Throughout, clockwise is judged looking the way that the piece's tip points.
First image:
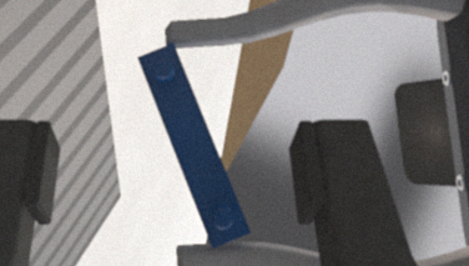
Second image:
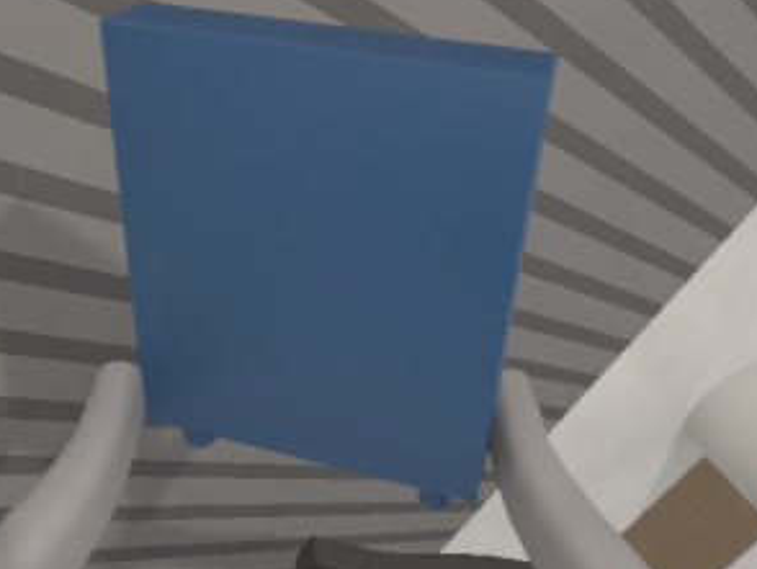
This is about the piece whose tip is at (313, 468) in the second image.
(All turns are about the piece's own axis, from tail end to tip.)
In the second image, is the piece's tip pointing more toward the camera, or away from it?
away

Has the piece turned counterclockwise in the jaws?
no
